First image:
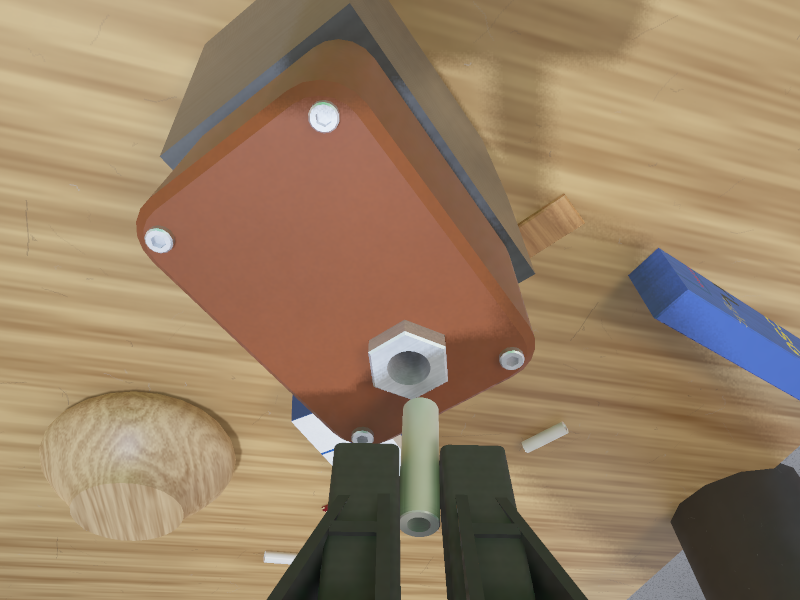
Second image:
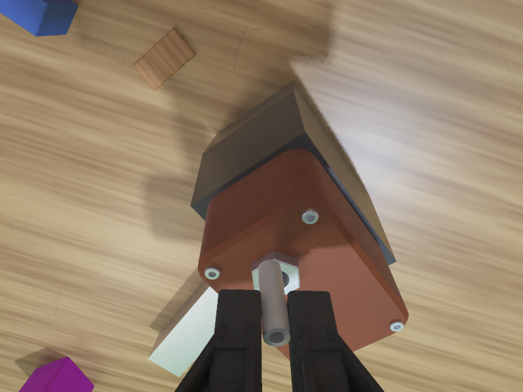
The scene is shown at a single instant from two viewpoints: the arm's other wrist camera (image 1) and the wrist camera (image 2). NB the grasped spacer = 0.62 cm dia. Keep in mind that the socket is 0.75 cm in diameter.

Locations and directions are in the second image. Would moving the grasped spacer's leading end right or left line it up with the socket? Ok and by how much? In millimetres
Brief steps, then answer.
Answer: Tip at (269, 268), socket at (276, 280)
Gap along the axis ≈ 3.0 mm
Pushed straight in, it lands at (268, 261)
Its miss has a component of 6.1 px left
Scale that way ≈ 3.62 px/mm
Offset = 6.1 / 3.62 = 1.7 mm
So: Right, 1.7 mm
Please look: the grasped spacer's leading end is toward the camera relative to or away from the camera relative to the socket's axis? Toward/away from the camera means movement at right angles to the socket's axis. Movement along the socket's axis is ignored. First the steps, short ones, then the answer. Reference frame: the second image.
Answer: The second image: tip at (269, 268), socket at (276, 280)
The first image: tip at (420, 410), socket at (408, 368)
Let g be the gap along the axis, d the offset away from the second image's camera, and s the offset to the right in the second image
s ≈ -1.7 mm
In the second image it looks -3.1 mm out along the axis: 0.69 g + 0.73 d + 0.01 s = -3.1
In the first image it looks 7.3 mm out along the axis: 0.63 g - 0.78 d + 0.03 s = 7.3
Solving: g = 3.0 mm, d = -7.0 mm
So: Toward
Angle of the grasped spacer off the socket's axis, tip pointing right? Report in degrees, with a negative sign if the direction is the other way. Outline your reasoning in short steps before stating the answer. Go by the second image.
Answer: Tip at (269, 268)
20 mm back along its center line: (275, 327)
If it were straight, that would be at (272, 329)
The difference has a component of 3.6 px right
At about 4.48 px/mm, that's 3.6 / 4.48 = 0.8 mm
Its rear end leans asin(0.8 / 20) = 2° that way, so its tip points left
So: -2
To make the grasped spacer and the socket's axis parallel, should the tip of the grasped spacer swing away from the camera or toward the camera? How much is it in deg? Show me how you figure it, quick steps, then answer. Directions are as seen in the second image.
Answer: If it were straight, the grasped spacer would be seen about 42° from end-on
It's seen about 40° from end-on
Its rear end leans 42 - 40 = 2° toward the camera, so its tip points away from the camera
So: Toward, 2 deg
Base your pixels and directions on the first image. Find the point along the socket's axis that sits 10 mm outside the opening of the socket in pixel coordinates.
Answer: (409, 408)
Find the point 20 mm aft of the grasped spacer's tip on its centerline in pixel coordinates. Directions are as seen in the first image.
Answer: (419, 507)
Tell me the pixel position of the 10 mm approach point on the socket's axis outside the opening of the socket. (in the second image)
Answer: (278, 307)
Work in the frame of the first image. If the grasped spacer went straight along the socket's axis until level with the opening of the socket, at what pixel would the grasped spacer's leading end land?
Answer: (420, 399)
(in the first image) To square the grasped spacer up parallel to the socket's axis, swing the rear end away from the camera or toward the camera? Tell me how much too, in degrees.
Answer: Toward, 2 deg
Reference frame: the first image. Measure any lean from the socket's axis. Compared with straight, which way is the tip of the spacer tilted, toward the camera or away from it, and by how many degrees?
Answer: Toward the camera, 2°
